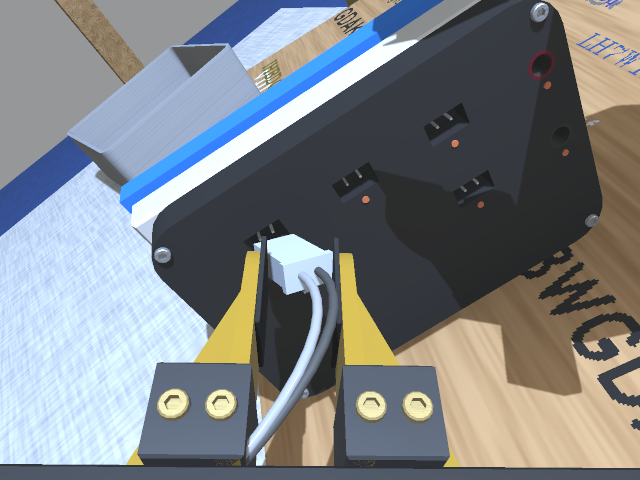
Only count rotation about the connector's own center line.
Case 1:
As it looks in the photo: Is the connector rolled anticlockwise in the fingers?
Yes

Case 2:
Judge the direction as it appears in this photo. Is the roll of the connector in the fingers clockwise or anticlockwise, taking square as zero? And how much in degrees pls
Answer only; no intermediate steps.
8° anticlockwise

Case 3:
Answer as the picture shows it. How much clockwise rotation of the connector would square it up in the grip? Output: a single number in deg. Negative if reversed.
+8

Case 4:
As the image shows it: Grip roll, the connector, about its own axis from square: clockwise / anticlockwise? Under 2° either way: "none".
Anticlockwise
